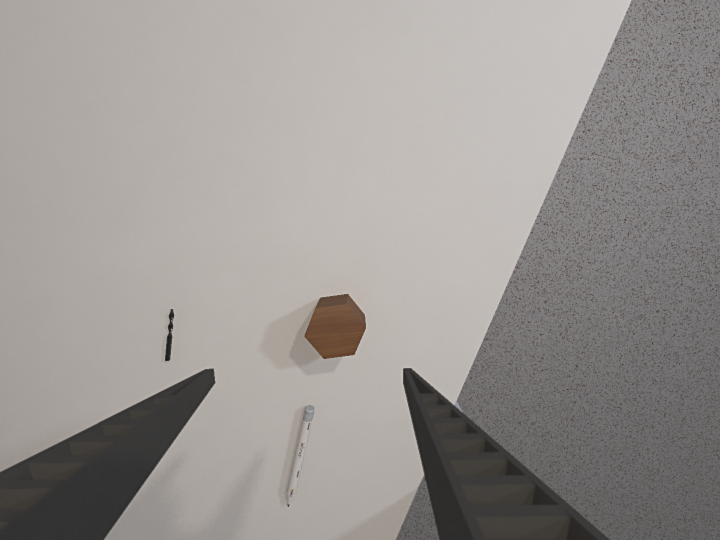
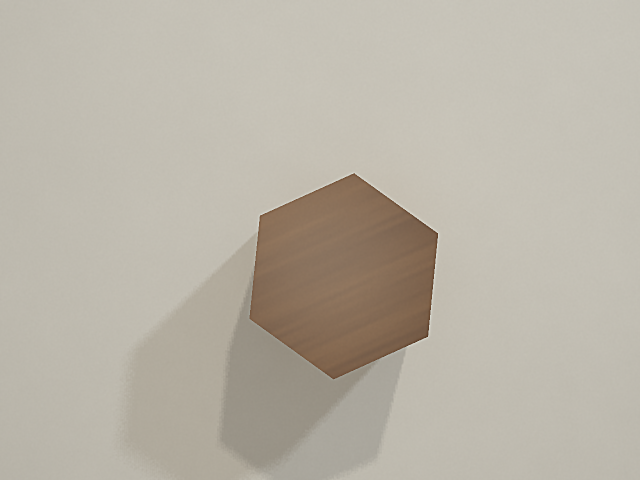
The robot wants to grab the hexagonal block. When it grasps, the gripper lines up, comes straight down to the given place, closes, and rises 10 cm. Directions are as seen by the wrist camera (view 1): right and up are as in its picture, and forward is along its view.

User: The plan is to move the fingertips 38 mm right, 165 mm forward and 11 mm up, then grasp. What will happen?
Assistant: A finger hits the hexagonal block on the way in.

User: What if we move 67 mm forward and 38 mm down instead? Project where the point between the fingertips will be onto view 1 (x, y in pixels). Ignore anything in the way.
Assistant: [328, 392]

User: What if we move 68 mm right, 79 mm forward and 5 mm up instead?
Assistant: [425, 325]

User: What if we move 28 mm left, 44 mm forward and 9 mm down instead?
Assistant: [274, 360]

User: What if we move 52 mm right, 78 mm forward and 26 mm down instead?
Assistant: [403, 369]
